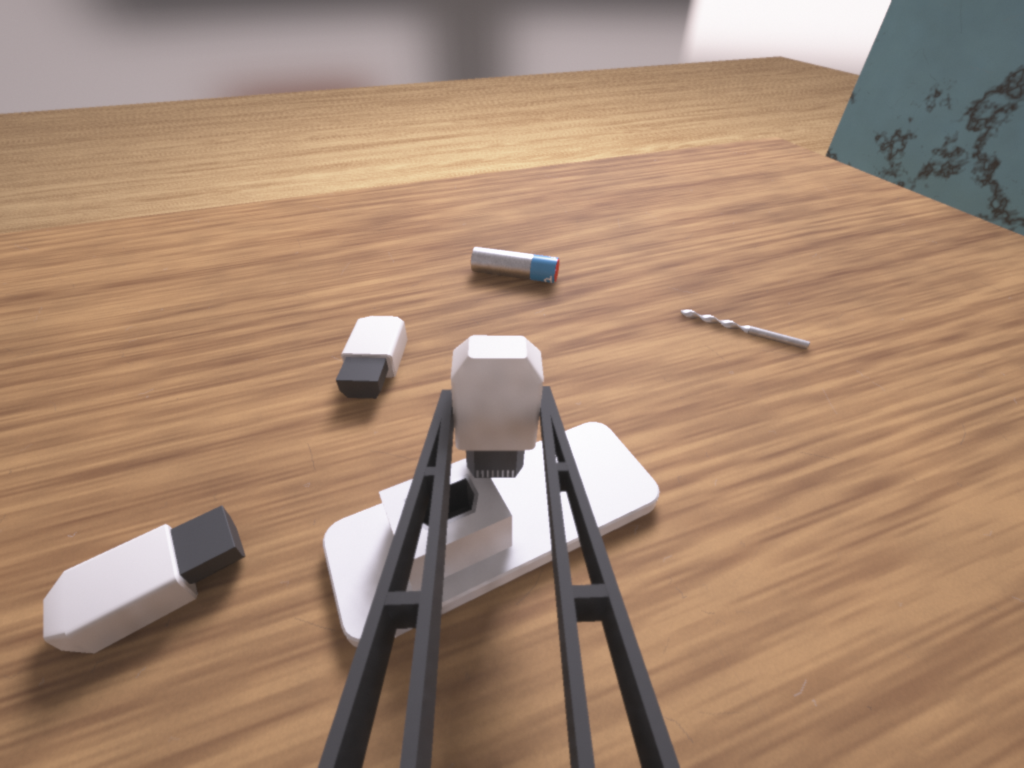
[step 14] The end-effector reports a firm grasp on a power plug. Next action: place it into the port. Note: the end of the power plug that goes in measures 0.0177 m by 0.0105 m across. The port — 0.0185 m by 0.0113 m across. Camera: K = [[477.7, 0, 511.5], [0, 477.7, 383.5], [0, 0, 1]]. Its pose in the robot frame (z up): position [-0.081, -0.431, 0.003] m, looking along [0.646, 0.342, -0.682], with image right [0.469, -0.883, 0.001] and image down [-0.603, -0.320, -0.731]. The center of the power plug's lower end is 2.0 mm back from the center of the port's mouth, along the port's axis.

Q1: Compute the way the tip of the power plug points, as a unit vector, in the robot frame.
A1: [0.00, 0.04, -1.00]
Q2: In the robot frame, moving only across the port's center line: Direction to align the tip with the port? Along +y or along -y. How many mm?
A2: +y, 7 mm
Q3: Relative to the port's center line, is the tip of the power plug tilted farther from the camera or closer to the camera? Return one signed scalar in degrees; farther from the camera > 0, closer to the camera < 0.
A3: 1
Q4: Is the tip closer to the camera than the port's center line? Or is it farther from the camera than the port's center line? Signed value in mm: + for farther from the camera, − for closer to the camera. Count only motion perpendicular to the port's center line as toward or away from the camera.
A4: 11
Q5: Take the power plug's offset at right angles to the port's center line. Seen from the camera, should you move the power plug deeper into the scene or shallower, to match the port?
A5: Shallower
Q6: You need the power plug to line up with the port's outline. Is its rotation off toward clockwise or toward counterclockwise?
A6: It's off toward clockwise.
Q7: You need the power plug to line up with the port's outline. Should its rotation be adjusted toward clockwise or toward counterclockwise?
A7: It should be adjusted toward counterclockwise.
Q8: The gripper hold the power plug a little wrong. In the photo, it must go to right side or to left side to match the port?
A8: Left side
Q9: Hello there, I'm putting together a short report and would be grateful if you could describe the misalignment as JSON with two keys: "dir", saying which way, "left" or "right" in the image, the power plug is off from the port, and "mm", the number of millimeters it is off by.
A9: {"dir": "right", "mm": 16}
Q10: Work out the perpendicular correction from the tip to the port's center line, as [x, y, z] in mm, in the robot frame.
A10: [-18.3, 7.0, 0.0]
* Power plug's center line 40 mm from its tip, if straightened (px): [491, 367]
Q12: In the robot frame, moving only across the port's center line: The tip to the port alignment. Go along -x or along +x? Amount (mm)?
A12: -x, 18 mm
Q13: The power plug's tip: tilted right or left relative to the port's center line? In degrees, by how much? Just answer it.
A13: Left, 2°
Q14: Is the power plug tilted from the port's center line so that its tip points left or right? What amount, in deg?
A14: Left, 2°
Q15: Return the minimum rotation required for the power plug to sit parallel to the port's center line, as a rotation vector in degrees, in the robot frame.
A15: [-2, 0, 0]
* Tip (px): [495, 464]
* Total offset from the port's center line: 20 mm
